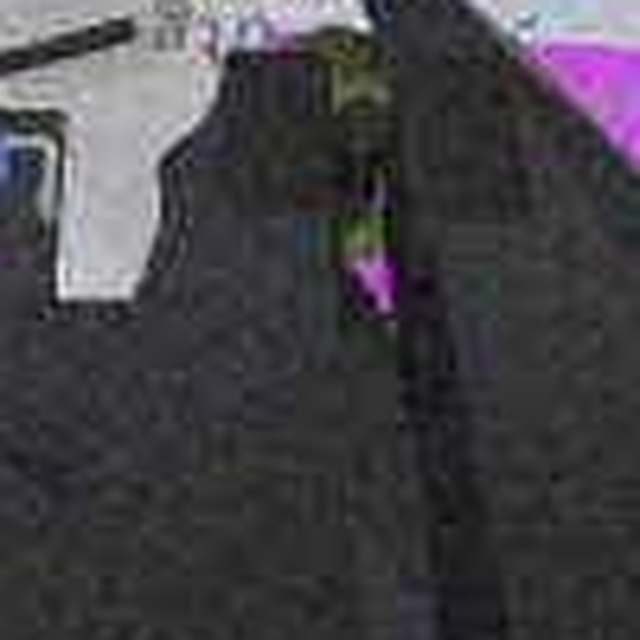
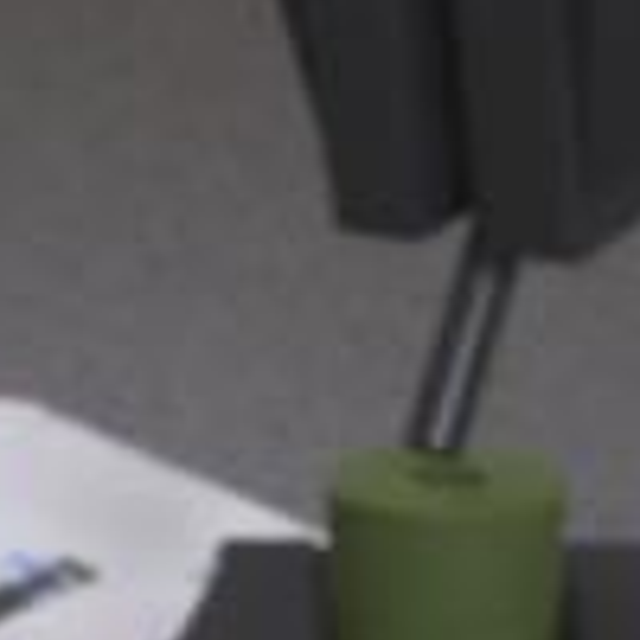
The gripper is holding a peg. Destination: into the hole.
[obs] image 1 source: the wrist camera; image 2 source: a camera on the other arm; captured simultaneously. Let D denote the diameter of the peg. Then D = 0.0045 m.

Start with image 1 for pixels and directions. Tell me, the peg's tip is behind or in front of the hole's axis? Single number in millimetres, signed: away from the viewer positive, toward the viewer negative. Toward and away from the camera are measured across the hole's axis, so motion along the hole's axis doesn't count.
+2.5
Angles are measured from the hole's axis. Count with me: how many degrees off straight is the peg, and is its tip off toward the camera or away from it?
28 degrees, away from the camera.
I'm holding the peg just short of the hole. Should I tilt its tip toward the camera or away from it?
Toward the camera.
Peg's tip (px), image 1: (347, 207)
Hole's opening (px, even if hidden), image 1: (343, 172)
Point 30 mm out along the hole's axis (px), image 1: (362, 280)
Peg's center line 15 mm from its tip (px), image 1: (354, 168)
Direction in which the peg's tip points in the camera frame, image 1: [0.04, 0.28, 0.96]
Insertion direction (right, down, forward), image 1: [0.03, -0.21, 0.98]
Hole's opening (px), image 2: (446, 476)
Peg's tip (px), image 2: (430, 453)
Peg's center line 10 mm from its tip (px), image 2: (471, 322)
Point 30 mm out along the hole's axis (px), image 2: (460, 57)
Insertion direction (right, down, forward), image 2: [-0.01, 0.95, 0.32]
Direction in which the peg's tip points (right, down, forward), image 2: [-0.30, 0.95, -0.08]
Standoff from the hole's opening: 2.4 mm
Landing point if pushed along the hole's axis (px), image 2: (429, 484)
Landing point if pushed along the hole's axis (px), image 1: (346, 199)
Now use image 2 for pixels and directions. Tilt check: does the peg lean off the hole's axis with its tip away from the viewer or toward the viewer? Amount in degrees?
24° toward
